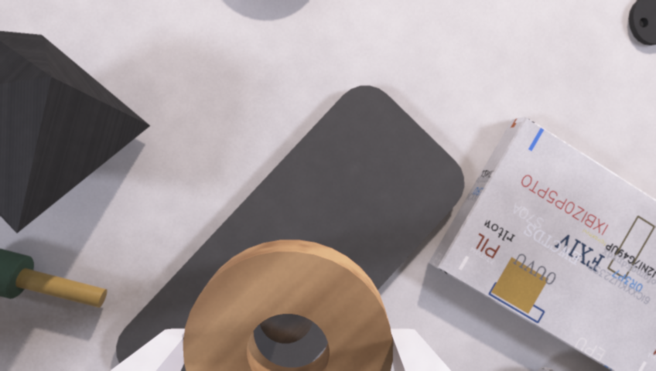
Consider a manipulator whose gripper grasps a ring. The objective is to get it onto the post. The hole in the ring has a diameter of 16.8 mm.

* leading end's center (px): (291, 332)
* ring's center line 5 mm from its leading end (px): (289, 343)
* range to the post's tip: 11.7 cm
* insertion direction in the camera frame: [-0.09, -0.04, 0.99]
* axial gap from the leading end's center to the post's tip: 9.4 mm
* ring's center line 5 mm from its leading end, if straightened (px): (291, 340)
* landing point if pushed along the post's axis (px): (290, 318)
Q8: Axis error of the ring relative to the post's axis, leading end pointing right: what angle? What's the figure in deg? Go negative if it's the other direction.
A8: +6
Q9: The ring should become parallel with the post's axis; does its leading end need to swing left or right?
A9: left
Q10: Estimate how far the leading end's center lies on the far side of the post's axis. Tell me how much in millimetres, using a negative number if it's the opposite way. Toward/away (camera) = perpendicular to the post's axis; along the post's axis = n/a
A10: +0.6
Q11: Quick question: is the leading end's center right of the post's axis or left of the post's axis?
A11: right
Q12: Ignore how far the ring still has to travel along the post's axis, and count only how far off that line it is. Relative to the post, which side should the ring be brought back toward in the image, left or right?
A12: Left
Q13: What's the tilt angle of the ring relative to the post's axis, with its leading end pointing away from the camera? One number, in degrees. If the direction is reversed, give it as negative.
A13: -7
